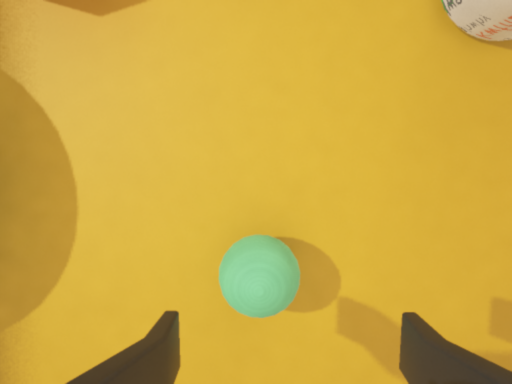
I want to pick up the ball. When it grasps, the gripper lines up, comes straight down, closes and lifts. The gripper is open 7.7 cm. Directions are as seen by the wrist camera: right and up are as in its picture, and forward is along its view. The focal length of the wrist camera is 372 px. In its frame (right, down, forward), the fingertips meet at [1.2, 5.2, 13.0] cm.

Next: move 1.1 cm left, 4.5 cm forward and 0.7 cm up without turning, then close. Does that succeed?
No.

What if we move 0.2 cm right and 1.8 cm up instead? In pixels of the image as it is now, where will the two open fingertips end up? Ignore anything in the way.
[186, 289] and [407, 290]

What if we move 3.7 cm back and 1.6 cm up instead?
[149, 335] and [457, 337]

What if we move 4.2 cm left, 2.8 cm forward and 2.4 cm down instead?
[95, 369] and [275, 370]
